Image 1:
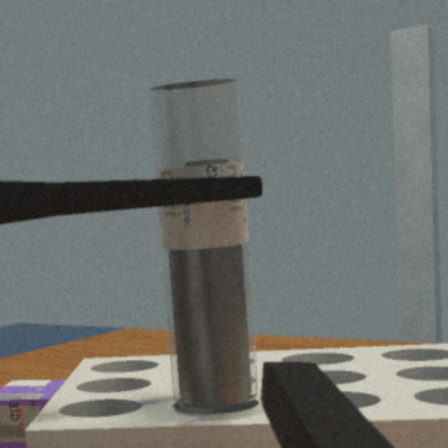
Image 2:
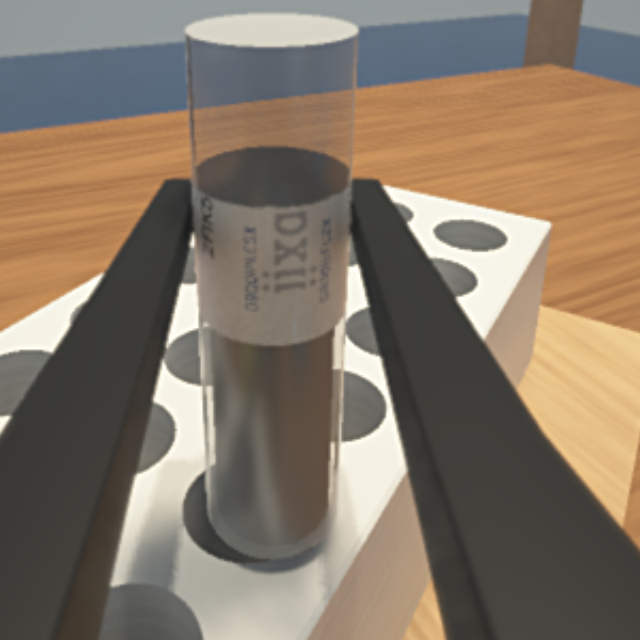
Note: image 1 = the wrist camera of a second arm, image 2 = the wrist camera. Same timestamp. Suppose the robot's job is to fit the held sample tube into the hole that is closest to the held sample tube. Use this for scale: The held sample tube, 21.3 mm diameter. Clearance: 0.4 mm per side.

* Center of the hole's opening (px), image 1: [215, 404]
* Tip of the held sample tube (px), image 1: [215, 399]
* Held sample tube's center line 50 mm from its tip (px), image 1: [201, 200]
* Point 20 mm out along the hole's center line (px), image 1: [211, 327]
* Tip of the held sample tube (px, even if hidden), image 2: [272, 504]
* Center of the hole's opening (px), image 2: [248, 504]
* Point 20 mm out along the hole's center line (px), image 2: [246, 407]
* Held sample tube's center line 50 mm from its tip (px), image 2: [272, 231]
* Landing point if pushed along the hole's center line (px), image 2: [272, 515]
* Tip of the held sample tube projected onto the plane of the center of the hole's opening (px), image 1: [216, 408]
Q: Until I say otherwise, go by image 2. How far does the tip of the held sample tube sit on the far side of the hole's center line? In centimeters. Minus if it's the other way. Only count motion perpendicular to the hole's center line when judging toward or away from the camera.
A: -0.2
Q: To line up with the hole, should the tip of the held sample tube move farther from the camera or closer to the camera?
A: Farther
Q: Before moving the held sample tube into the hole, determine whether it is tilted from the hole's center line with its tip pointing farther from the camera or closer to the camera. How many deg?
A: Farther, 1.2°
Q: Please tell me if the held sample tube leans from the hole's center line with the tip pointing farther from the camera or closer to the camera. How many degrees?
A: Farther, 1.2°
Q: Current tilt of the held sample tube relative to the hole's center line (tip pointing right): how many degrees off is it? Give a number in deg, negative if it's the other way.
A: +0.1
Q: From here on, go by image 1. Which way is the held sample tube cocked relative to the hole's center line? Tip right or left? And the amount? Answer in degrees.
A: Right, 1.1°
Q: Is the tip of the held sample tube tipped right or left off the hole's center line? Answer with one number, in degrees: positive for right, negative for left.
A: +1.1
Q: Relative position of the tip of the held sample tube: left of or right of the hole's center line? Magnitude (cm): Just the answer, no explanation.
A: 0.0 cm
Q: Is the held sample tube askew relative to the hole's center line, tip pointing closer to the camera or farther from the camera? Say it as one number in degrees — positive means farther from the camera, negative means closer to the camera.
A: +0.6
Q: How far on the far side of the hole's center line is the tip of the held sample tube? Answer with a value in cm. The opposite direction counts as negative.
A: -0.5
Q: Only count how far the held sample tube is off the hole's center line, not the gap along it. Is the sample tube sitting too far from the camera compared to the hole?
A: No
